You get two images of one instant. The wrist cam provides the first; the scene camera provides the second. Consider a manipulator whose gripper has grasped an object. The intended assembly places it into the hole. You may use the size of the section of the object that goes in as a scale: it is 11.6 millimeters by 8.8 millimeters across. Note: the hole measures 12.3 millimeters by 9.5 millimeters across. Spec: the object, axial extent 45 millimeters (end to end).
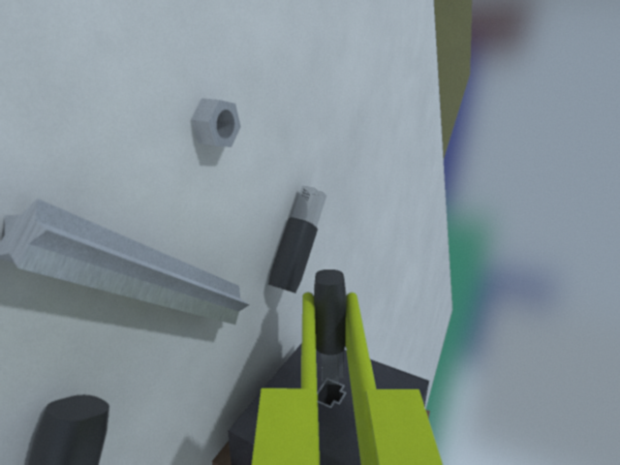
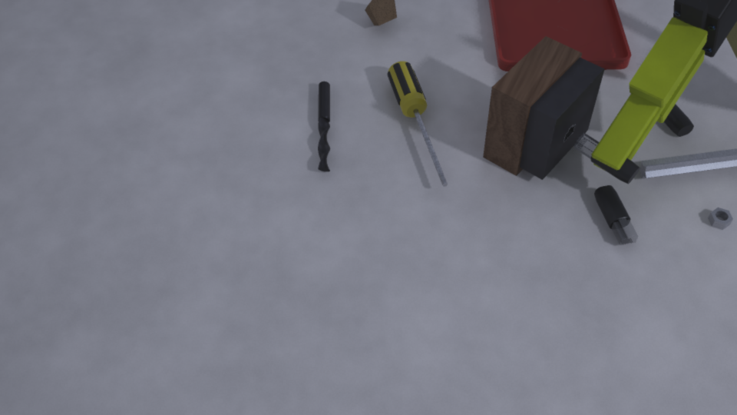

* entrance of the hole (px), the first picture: (328, 392)
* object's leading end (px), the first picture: (329, 374)
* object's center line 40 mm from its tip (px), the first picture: (329, 288)
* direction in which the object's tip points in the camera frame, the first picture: [0.02, 0.94, 0.34]
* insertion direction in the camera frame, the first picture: [-0.01, 0.91, 0.42]
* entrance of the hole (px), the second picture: (569, 133)
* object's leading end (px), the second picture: (578, 140)
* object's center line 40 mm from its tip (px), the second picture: (627, 171)
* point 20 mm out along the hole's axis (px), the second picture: (594, 146)
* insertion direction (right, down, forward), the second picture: [-0.76, -0.49, 0.42]
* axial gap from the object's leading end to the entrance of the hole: 8.5 mm
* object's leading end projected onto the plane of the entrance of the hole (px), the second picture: (568, 134)
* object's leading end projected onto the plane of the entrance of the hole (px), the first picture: (329, 390)

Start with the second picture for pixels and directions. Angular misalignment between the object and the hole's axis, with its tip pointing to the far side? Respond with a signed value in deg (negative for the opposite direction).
-0.5

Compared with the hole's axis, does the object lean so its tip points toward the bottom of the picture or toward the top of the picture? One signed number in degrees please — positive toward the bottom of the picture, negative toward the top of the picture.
-5.1

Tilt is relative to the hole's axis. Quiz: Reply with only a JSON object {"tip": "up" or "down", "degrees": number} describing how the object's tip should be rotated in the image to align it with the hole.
{"tip": "down", "degrees": 5.1}

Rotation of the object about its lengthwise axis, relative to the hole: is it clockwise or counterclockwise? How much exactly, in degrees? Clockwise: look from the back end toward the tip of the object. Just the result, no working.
counterclockwise, 28.6°

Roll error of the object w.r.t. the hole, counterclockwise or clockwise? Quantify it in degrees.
counterclockwise, 28.6°

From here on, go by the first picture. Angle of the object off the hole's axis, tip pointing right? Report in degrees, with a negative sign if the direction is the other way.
+2.2
